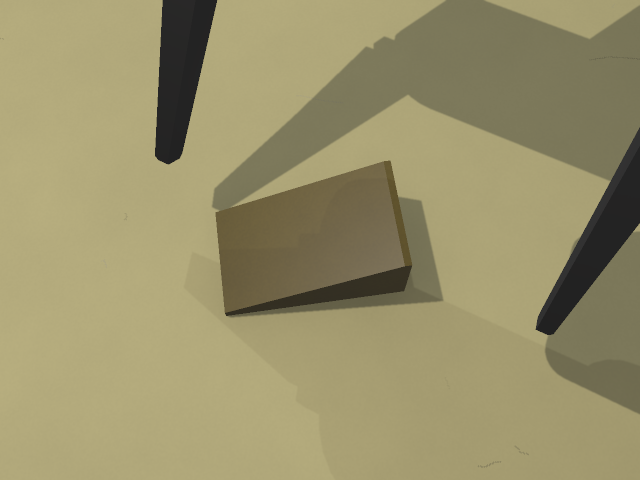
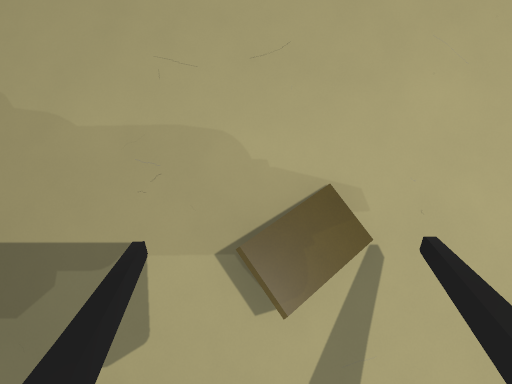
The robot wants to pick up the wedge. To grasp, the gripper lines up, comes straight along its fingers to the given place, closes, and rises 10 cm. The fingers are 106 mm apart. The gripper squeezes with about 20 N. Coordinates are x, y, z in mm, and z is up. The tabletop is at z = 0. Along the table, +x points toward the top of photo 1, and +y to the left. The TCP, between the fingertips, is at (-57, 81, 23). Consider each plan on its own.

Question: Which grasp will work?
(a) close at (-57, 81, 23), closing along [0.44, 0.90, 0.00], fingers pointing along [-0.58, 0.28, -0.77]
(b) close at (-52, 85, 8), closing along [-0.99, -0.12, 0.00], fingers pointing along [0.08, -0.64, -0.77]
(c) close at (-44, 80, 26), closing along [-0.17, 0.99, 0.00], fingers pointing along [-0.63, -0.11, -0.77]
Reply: (b)
